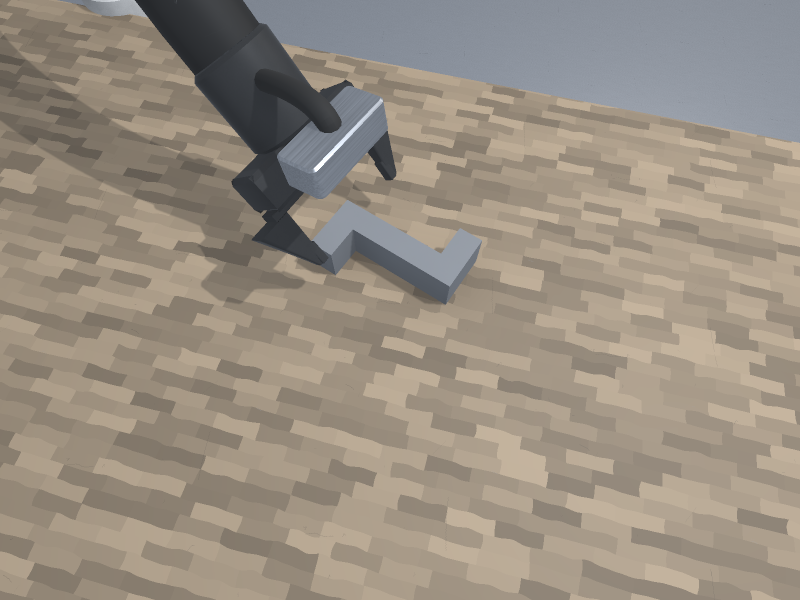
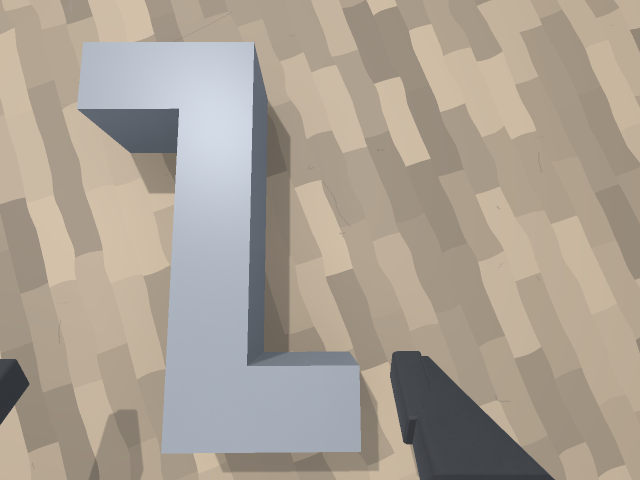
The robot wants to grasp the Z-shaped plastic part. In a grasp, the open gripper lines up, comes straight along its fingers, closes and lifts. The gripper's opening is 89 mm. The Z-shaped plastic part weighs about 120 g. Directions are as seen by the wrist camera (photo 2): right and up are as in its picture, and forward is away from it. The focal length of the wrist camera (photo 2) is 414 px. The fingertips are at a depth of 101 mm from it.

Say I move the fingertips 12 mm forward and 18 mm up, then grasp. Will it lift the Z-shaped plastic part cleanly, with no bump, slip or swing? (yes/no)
yes
